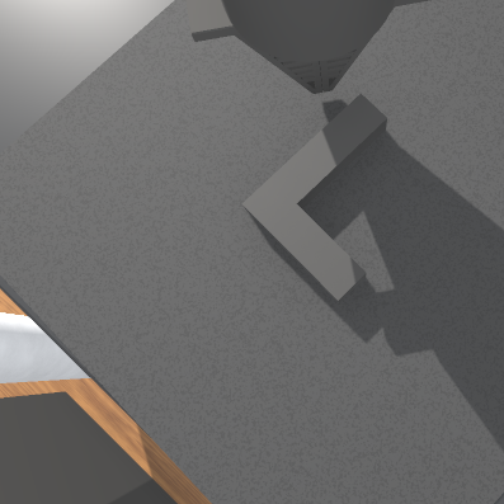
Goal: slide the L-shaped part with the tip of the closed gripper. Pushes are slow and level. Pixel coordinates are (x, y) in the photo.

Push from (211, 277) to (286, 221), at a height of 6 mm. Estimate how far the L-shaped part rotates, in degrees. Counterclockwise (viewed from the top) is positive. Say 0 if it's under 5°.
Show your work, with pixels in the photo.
In the photo, it goes mostly right.
The center of mass is at (317, 197).
The push's line passes through the center of mass.
Pushing right, through the center of mass, slides it with almost no turn.
Answer: 0
